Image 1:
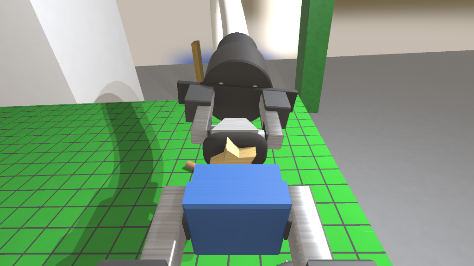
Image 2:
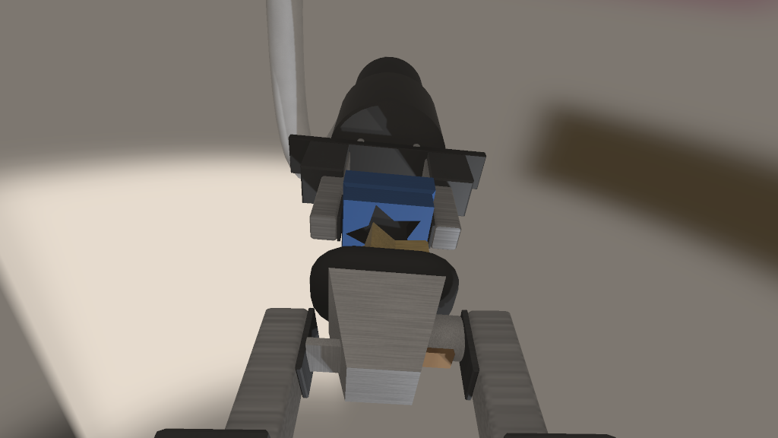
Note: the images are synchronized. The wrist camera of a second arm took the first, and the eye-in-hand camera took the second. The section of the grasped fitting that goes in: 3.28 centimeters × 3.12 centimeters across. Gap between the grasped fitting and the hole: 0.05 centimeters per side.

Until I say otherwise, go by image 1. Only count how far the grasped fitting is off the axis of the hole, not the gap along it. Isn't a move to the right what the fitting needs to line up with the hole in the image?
Yes
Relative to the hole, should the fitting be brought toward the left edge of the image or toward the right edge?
It should be brought toward the right edge.
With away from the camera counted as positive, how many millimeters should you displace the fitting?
-17.2 mm
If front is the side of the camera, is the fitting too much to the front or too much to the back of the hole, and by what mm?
Too much to the back, 17.2 mm.
